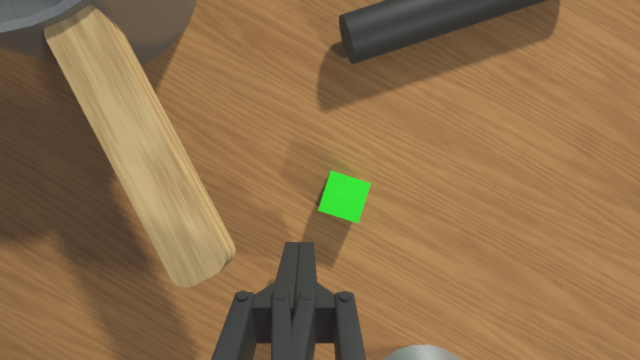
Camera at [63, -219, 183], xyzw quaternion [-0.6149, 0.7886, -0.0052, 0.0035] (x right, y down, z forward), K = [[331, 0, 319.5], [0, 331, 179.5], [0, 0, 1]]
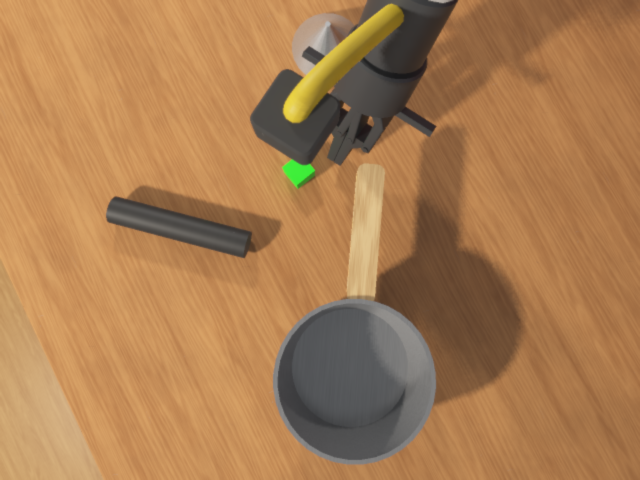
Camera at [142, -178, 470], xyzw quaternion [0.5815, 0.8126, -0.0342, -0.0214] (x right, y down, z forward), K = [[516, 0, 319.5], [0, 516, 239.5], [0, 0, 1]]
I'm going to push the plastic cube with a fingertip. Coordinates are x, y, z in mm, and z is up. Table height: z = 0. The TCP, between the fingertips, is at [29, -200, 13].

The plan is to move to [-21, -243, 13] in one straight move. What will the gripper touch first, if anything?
Nothing

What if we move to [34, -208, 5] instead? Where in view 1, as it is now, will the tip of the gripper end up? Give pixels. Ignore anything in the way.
[311, 241]
